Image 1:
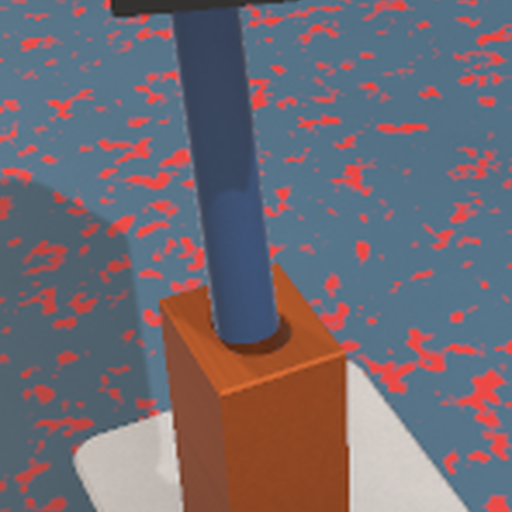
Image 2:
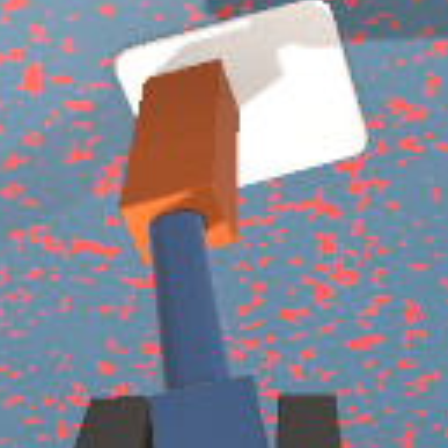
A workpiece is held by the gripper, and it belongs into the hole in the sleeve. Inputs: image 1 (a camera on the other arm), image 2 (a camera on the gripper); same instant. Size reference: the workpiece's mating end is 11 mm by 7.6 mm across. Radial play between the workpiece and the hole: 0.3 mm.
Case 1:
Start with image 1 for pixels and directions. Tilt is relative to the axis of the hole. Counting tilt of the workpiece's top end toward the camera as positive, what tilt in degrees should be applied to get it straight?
9°
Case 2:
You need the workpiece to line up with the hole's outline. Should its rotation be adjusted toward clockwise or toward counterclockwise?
It should be adjusted toward counterclockwise.
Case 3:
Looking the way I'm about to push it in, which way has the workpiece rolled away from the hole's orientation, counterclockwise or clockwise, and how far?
Clockwise, 16°.
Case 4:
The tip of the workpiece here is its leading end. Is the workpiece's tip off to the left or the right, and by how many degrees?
The right, 3°
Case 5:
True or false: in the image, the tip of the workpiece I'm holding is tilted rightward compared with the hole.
True
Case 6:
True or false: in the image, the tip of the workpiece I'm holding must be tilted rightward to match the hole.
False
